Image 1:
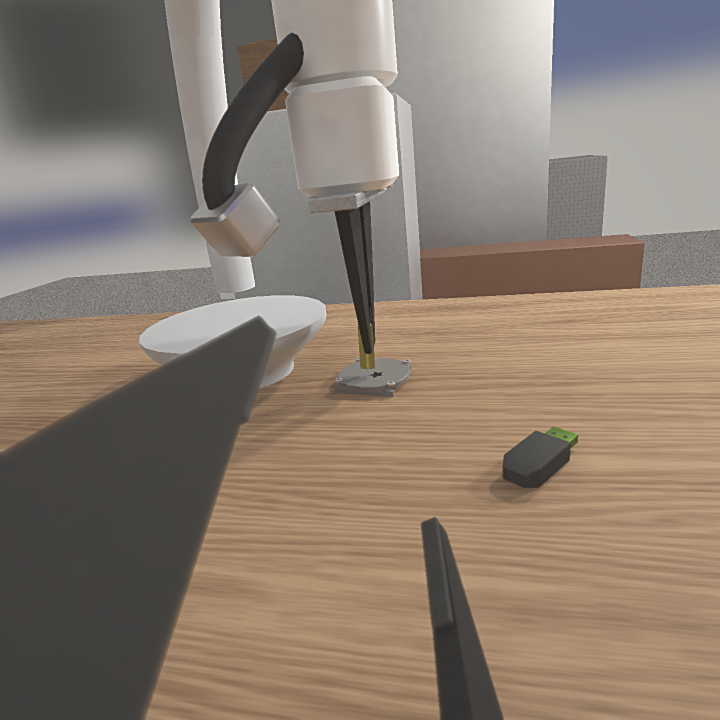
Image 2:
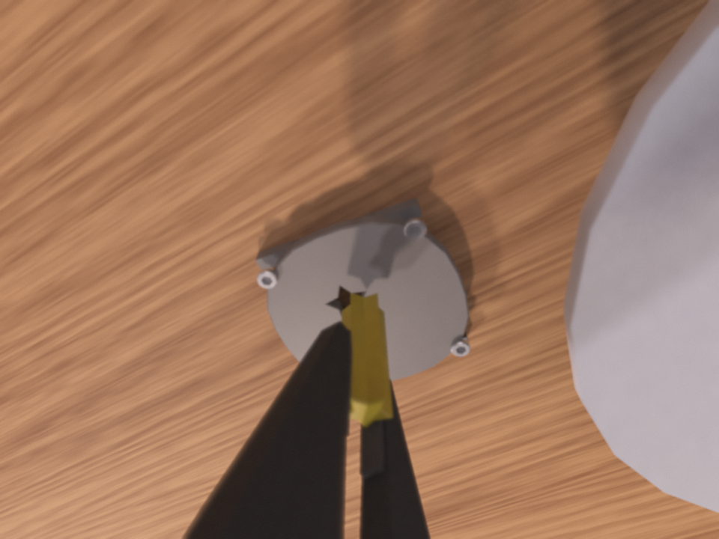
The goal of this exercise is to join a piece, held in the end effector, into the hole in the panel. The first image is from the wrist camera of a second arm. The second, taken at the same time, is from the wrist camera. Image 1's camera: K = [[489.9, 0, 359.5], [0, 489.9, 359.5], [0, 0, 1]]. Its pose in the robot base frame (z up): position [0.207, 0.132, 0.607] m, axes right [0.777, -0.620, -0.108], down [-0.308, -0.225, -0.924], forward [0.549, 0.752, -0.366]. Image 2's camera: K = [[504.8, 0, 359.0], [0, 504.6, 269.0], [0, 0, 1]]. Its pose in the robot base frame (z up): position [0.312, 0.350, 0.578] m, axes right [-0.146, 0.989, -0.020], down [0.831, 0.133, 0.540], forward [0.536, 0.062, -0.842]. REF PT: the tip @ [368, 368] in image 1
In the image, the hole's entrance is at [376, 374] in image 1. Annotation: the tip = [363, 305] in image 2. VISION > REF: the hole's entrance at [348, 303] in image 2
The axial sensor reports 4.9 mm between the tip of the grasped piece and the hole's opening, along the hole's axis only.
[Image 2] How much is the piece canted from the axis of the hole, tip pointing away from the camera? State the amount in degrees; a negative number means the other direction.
-6
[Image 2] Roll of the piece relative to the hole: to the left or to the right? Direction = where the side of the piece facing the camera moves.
left
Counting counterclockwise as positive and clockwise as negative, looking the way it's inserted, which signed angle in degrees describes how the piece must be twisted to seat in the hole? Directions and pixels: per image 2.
-12°
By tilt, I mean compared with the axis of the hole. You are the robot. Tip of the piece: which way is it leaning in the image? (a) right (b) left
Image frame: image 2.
b
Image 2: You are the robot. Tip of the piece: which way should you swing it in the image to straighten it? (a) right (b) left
a
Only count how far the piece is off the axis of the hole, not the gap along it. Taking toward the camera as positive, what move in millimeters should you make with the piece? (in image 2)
-3 mm
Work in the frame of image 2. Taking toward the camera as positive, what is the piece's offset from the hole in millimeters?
3 mm
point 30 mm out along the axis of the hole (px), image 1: [371, 329]
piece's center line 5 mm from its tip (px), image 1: [367, 360]
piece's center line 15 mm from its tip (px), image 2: [365, 357]
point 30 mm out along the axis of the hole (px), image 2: [342, 402]
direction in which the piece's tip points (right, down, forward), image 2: [-0.02, -0.62, 0.78]
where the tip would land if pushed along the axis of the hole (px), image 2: [363, 292]
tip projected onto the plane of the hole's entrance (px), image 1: [368, 375]
